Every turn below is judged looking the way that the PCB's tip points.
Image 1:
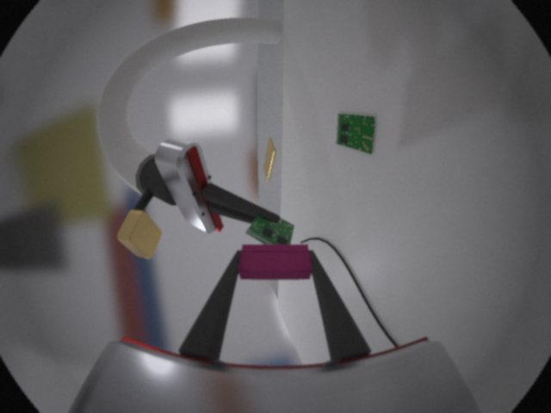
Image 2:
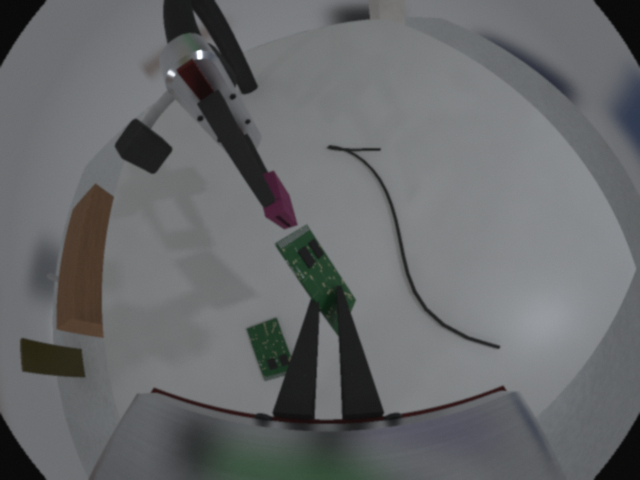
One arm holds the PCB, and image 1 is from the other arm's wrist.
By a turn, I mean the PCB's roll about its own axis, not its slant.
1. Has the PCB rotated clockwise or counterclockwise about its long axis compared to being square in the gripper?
Counterclockwise
